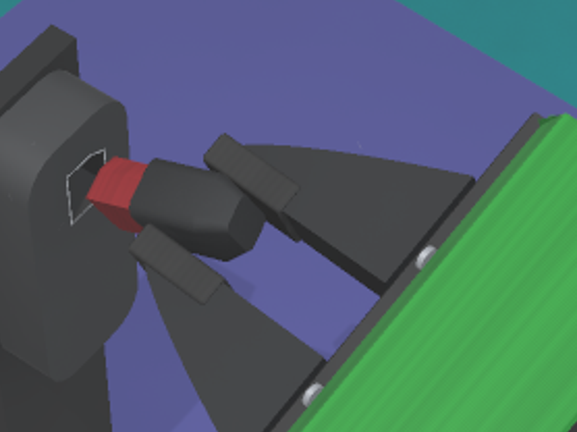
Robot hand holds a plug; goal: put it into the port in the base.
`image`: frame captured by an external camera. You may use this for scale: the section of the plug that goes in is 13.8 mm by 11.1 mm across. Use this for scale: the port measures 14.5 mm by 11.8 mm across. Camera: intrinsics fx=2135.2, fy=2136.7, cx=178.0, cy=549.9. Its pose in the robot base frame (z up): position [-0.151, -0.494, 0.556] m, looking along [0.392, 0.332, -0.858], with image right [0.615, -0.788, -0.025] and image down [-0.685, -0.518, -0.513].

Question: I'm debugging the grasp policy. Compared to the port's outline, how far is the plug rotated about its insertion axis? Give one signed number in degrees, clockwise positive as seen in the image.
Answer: -22°
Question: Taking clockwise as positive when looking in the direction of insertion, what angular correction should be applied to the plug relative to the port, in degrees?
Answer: 22°
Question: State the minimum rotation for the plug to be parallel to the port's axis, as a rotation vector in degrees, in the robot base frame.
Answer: [19, 0, -3]
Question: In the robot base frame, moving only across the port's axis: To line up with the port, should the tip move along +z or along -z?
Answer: -z
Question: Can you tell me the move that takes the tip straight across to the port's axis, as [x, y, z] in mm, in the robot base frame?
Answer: [0.1, 0.0, -3.1]
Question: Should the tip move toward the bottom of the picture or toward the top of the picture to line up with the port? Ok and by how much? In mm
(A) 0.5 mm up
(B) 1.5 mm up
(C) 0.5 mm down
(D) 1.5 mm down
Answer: D
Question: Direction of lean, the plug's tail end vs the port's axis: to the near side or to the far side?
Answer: near side
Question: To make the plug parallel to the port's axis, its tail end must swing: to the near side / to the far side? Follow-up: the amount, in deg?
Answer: far side, 15°
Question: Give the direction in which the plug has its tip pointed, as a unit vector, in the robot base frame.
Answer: [-0.05, 0.94, -0.33]
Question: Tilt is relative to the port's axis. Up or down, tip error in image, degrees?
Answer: Down 13°
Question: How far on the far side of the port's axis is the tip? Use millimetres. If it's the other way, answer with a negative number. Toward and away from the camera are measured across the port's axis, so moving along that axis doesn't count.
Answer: -2.7
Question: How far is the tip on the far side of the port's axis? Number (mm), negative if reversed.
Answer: -2.7
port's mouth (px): x=87, y=183
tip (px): x=113, y=190
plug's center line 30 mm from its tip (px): x=224, y=218
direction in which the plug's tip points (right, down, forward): [-0.77, -0.28, 0.58]
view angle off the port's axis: 63°
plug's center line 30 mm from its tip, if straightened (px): x=226, y=257
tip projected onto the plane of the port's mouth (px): x=86, y=174
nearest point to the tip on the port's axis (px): x=114, y=199
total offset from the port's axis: 3.1 mm
